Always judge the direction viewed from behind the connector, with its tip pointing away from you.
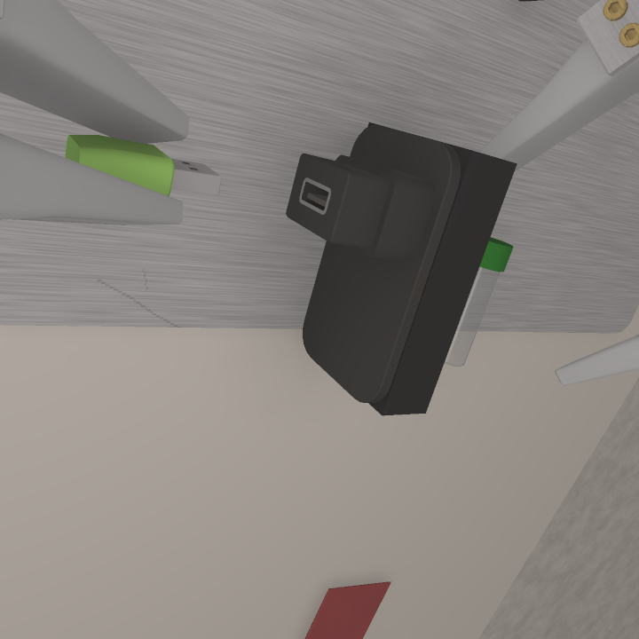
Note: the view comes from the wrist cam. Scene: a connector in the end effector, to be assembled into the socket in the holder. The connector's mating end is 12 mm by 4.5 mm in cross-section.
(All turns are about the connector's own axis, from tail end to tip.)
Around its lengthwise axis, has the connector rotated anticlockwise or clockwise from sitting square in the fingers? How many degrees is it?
25 degrees clockwise
